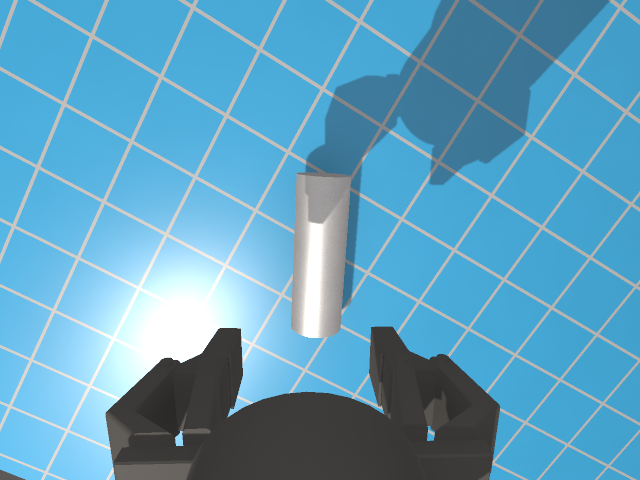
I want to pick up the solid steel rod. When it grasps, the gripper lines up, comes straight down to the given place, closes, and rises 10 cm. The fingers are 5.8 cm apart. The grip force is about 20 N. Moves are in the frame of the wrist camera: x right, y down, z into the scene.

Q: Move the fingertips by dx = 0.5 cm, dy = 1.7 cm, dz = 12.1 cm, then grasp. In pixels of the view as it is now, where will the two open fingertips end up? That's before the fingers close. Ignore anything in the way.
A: [280, 328] and [355, 327]

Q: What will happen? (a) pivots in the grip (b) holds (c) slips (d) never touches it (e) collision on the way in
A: a
